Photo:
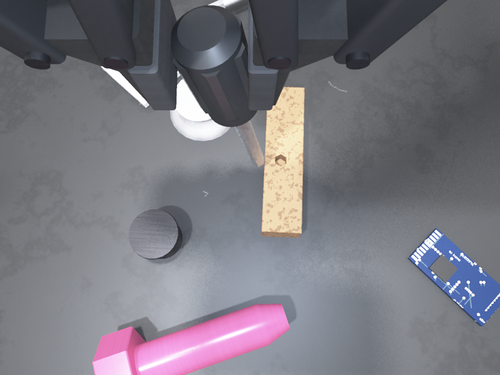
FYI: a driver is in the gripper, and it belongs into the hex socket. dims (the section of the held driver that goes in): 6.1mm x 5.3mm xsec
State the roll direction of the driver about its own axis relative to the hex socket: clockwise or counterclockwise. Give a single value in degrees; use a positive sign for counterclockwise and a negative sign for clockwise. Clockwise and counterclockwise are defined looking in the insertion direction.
3

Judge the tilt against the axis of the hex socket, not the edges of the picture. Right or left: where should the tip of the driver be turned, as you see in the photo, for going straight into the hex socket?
left

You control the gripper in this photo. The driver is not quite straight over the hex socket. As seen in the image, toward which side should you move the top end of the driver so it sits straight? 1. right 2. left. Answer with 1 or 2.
1

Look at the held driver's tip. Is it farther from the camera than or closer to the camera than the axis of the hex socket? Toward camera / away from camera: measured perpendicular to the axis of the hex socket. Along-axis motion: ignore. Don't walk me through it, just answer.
Closer

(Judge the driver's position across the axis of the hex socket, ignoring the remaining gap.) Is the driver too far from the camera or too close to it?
Too close to the camera, by 4.8 mm.
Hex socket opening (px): (280, 160)
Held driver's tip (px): (258, 161)
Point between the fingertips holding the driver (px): (213, 67)
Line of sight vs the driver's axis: 20 degrees
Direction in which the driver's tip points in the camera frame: [0.16, 0.25, 0.95]
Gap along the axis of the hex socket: 11.5 mm
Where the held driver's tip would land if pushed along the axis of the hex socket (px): (258, 168)
